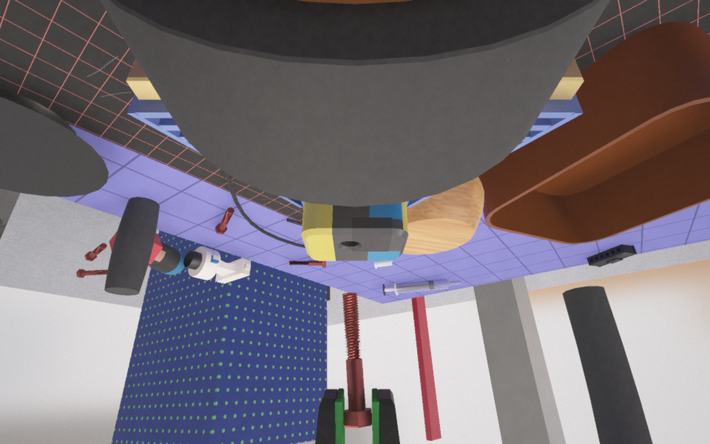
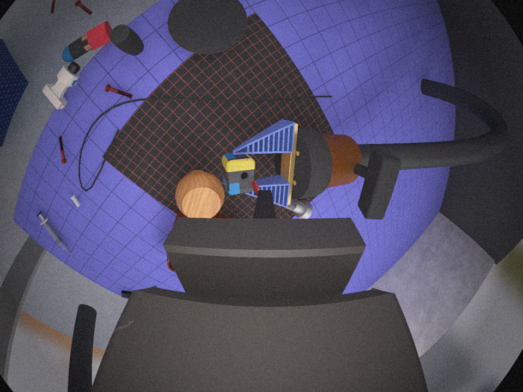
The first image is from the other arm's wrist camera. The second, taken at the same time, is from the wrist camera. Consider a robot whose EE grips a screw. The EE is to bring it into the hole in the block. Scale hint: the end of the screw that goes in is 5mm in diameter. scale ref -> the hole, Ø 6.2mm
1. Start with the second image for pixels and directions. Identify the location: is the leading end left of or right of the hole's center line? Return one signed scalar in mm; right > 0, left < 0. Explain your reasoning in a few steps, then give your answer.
Leading end at (253, 183), hole at (244, 175)
Gap along the axis ≈ 17.4 mm
Pushed straight in, it lands at (247, 175)
Its miss has a component of 2.9 px right
Scale that way ≈ 1.05 px/mm
Offset = 2.9 / 1.05 = 2.8 mm
=> 2.8
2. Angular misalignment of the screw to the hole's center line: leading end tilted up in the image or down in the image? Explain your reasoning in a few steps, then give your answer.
Leading end at (253, 183)
10 mm back along its center line: (256, 188)
If it were straight, that would be at (257, 188)
The difference has a component of 0.8 px down in the image
At about 1.11 px/mm, that's 0.8 / 1.11 = 0.7 mm
Its back end leans asin(0.7 / 10) = 4° that way, so its leading end points up in the image
=> Up
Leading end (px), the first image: (349, 293)
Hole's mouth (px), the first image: (350, 245)
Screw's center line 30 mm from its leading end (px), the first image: (356, 400)
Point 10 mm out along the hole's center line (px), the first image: (349, 274)
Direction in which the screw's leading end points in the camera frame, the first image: [-0.07, -0.93, 0.36]
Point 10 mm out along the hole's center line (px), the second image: (247, 179)
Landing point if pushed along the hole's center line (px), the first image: (350, 242)
